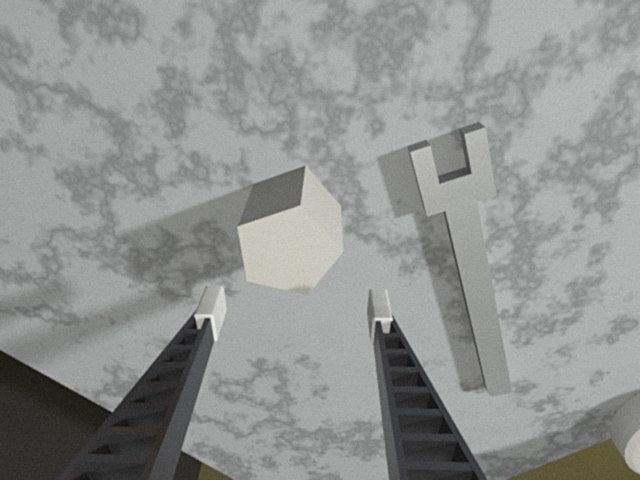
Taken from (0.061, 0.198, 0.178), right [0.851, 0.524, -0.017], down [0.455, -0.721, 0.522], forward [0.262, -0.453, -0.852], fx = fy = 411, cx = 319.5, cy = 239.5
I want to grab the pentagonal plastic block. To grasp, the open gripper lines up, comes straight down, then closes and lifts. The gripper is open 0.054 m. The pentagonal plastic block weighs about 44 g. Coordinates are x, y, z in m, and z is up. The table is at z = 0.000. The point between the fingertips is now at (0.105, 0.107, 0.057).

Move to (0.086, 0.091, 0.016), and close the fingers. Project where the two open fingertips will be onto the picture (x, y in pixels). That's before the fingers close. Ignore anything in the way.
(194, 248) and (309, 250)

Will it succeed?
No
